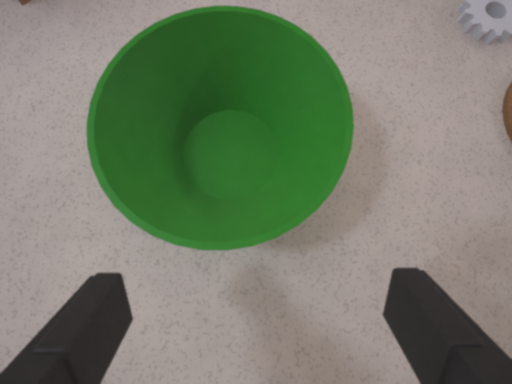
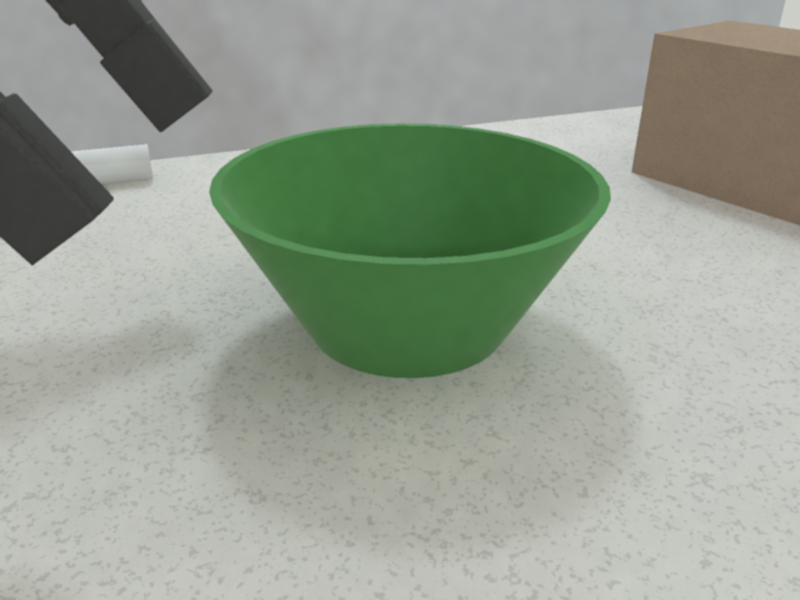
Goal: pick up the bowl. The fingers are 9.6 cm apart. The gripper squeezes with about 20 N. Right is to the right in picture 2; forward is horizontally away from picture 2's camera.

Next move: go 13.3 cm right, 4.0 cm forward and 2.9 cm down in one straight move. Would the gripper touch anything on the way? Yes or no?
Yes
